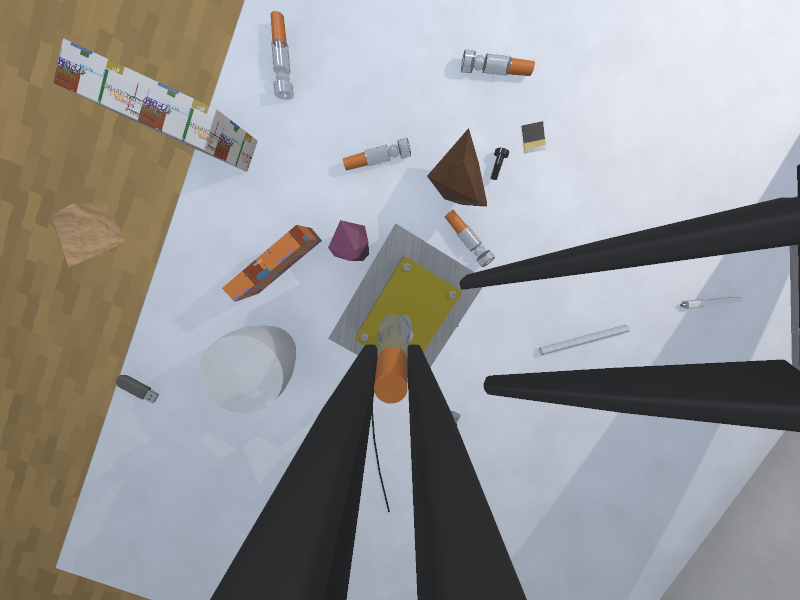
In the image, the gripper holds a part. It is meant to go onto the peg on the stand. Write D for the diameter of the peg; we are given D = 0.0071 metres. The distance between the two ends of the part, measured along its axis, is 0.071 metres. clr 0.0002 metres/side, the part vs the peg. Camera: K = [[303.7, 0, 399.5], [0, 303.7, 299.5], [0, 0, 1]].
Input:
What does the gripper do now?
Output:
Tilt the part's tail end 2 deg toward the camera, pivoting on its leading end. Move the part 7.5 mm right and 5.0 mm away from the camera. Then push it straight on.
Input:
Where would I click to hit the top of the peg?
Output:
[407, 335]
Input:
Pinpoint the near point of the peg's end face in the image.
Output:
[407, 329]
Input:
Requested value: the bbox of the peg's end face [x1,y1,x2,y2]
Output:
[401, 329, 413, 341]
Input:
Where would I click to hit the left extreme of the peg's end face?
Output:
[401, 336]
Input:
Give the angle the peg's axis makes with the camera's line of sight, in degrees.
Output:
17 deg
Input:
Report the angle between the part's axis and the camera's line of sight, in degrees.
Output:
18 deg
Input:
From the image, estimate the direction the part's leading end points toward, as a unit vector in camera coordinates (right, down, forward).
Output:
[0.00, -0.22, 0.98]
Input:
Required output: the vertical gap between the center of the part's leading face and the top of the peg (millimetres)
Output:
0.6 mm
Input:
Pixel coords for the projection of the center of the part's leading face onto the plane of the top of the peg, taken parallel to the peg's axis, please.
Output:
[394, 328]
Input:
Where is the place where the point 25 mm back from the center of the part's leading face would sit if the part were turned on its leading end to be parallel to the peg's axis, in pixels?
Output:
[394, 341]
